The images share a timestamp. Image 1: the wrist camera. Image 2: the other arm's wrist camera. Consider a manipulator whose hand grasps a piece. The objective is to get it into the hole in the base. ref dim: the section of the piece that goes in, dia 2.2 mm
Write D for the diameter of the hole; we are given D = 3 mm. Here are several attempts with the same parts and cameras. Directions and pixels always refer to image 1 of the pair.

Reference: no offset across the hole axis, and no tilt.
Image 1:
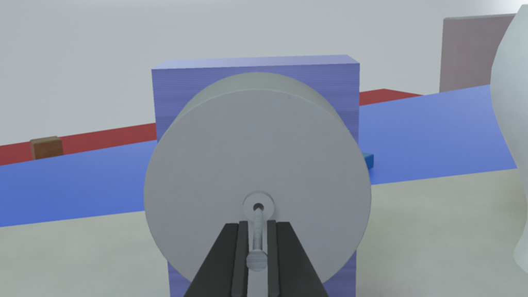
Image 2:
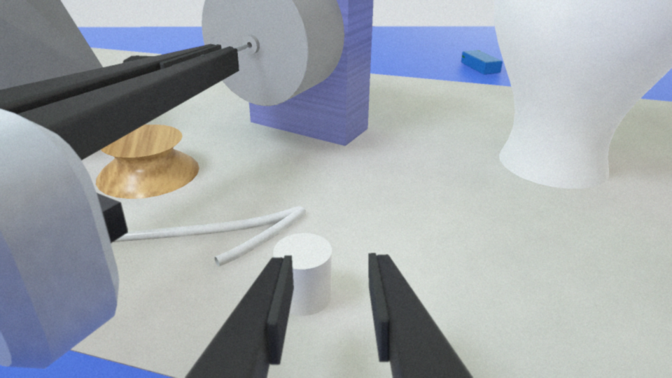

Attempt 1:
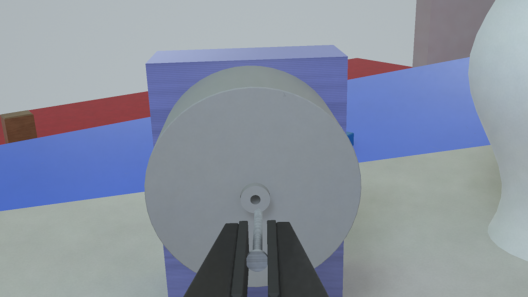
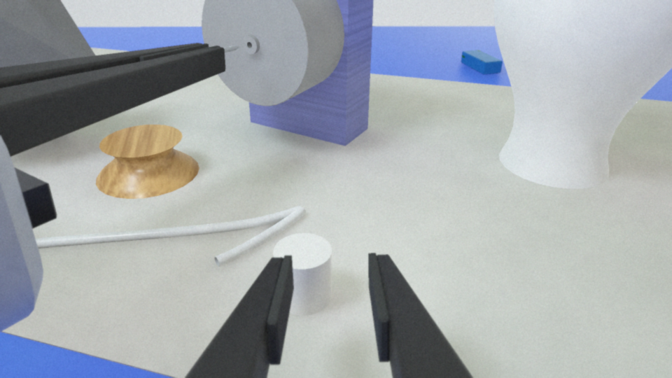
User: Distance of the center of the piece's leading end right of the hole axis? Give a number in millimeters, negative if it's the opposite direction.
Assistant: 0.7
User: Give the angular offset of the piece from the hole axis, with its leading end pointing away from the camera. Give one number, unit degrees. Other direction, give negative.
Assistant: 3
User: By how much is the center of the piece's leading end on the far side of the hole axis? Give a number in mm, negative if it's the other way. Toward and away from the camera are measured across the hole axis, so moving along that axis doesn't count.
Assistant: -1.0
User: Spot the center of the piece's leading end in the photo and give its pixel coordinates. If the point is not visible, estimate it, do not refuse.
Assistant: x=258, y=208
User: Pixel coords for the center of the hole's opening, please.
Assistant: x=255, y=199
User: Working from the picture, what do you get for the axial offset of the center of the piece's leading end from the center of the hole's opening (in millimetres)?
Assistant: 8.1

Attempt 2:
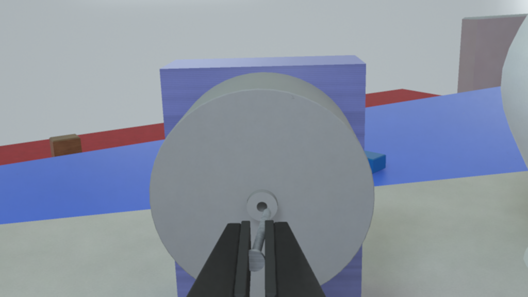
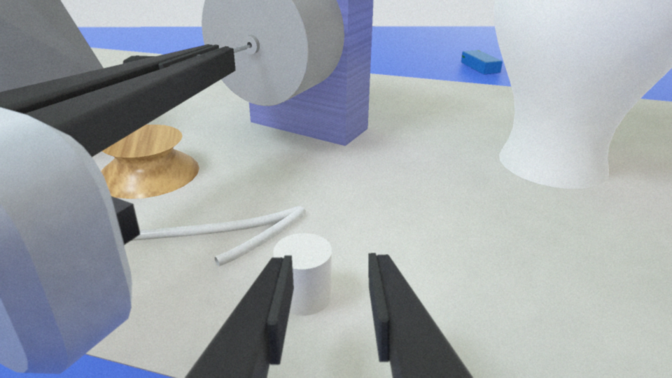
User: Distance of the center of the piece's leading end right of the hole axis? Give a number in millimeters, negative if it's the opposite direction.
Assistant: 1.8
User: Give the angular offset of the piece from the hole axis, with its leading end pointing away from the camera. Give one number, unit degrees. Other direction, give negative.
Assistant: 0
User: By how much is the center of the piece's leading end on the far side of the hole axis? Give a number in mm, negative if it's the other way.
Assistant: -0.5
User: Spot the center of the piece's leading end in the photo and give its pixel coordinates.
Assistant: x=268, y=208
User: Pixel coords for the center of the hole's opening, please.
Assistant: x=262, y=206
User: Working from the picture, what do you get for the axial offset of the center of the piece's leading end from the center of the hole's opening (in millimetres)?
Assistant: 1.8

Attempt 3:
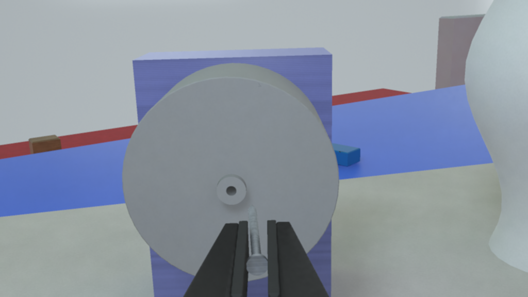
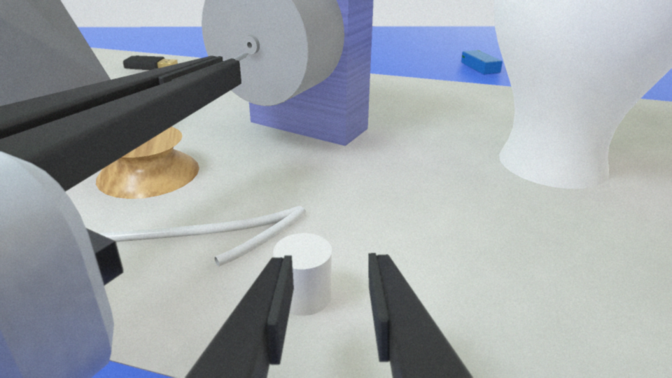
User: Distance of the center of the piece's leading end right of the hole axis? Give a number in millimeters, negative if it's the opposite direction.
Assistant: 6.2
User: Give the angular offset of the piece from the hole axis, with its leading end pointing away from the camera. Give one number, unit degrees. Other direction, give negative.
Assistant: -3
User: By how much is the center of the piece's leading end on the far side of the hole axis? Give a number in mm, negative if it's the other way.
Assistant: 0.2
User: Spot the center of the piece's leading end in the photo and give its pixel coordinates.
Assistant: x=251, y=205
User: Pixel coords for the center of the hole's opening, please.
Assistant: x=231, y=190
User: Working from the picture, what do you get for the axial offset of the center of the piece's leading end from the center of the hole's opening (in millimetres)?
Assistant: 8.7

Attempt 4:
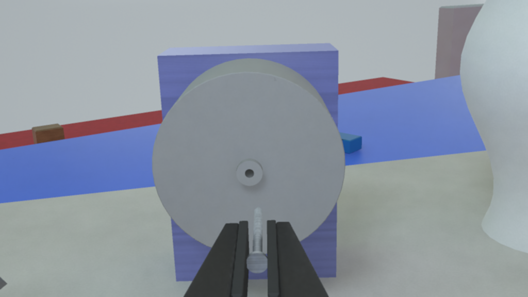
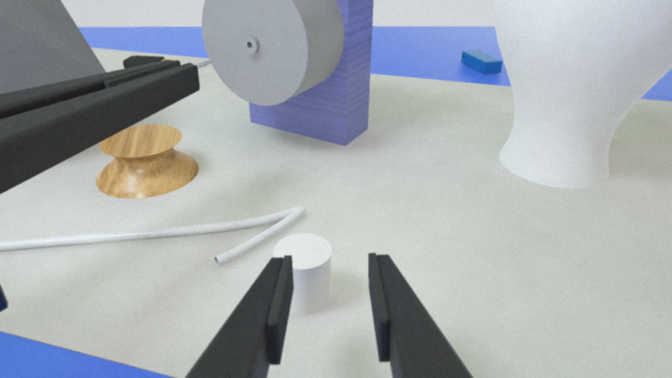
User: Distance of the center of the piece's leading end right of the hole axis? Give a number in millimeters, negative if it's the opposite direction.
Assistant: 3.2
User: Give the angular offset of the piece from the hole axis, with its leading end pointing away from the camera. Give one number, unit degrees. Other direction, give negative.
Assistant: 0
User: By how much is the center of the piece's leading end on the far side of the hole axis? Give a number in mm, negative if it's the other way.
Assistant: -0.4
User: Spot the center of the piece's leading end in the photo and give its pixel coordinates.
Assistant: x=258, y=206
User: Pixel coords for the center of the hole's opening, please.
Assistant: x=249, y=173
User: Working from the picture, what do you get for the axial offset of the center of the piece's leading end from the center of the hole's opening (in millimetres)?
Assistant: 28.5

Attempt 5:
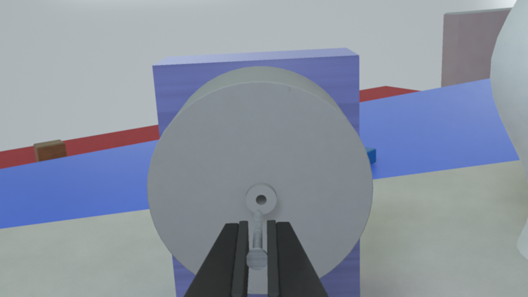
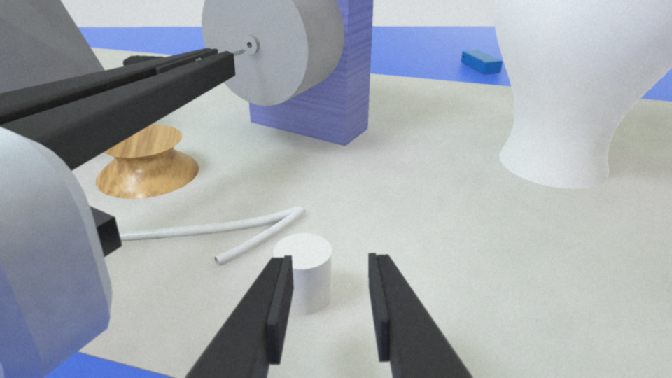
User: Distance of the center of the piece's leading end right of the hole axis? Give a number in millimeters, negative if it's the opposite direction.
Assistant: -0.7
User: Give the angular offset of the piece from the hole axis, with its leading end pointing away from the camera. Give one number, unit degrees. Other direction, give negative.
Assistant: 1
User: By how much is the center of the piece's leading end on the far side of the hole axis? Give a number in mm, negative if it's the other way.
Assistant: 2.1
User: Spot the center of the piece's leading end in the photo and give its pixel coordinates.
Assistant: x=258, y=209
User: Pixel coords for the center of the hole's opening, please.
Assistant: x=261, y=199
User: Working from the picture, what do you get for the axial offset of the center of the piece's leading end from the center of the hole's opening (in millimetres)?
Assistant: 1.8
